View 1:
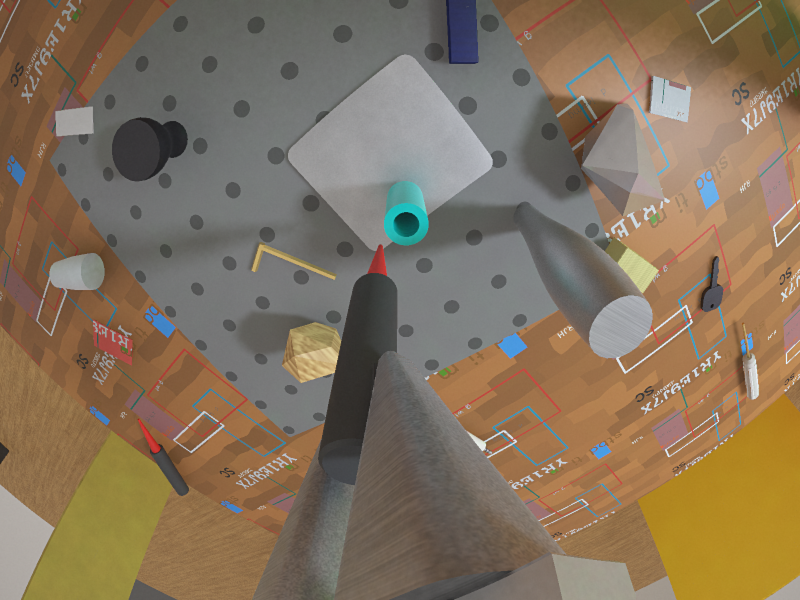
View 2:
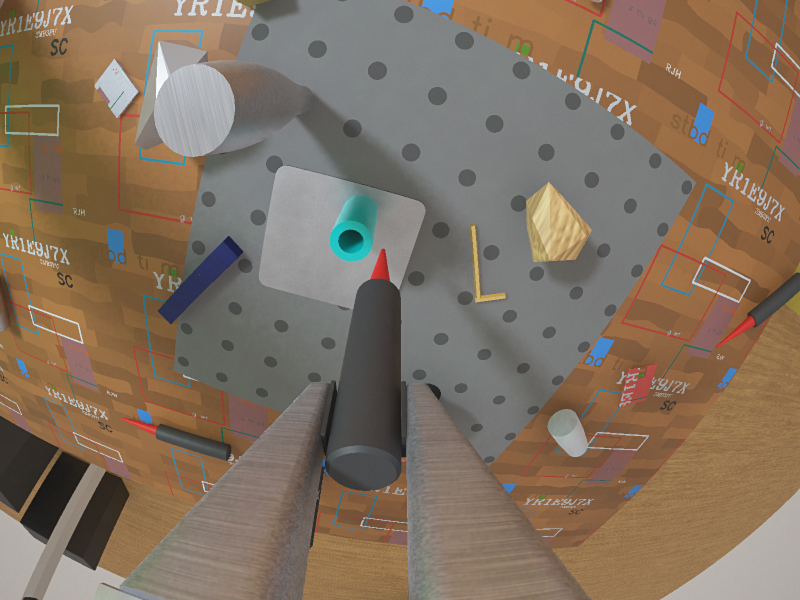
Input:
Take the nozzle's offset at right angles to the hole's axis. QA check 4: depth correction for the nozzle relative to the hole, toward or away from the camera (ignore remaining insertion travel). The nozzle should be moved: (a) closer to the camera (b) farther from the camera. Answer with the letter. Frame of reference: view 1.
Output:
a

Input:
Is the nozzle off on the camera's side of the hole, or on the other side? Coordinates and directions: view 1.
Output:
the other side

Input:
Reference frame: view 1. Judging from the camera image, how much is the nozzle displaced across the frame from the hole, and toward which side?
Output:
11.3 mm toward the left
